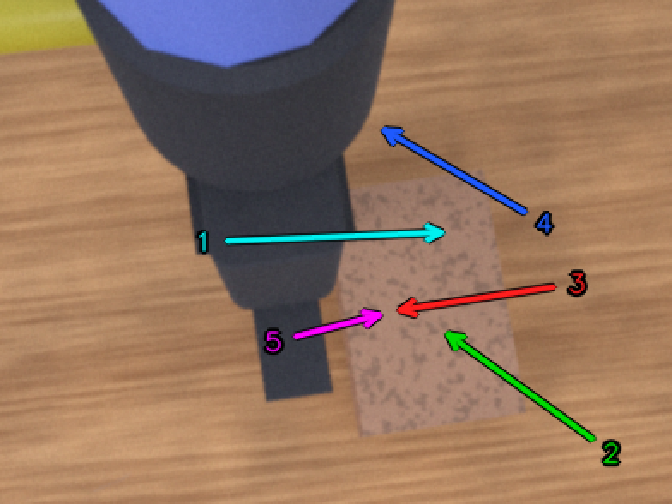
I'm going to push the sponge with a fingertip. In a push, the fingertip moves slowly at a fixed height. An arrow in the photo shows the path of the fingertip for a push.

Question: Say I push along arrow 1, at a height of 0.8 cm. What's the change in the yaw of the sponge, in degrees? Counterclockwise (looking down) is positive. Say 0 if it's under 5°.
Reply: -43
